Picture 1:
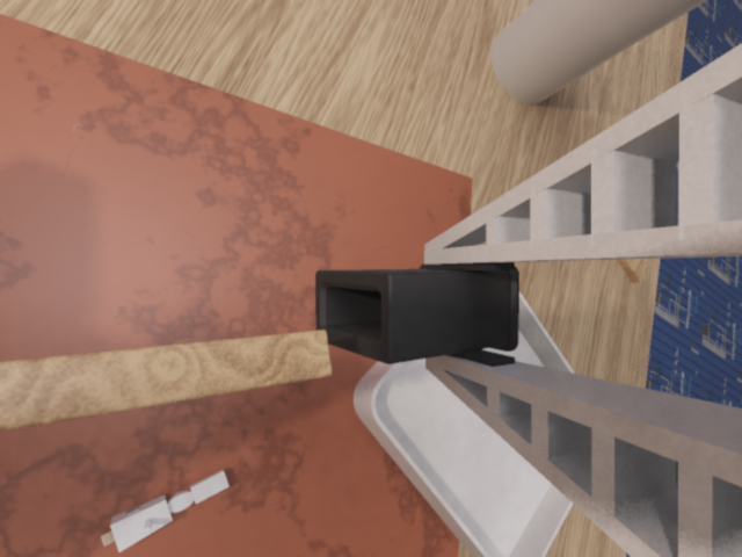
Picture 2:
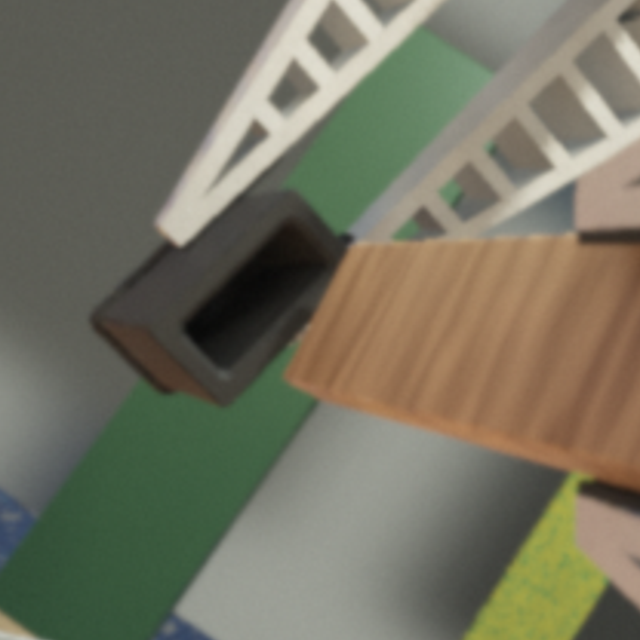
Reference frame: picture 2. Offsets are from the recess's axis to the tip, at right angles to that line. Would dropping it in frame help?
No
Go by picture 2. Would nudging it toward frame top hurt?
No
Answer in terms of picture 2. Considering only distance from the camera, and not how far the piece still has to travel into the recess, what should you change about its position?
Move it closer to the camera
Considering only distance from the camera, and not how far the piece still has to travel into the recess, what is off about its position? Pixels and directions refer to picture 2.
It is too far from the camera
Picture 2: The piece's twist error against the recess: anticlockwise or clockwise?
The twist error is anticlockwise.
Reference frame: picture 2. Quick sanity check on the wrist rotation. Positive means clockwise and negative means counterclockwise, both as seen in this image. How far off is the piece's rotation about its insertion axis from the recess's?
-17°
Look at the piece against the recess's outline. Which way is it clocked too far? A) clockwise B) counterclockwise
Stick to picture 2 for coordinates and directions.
B
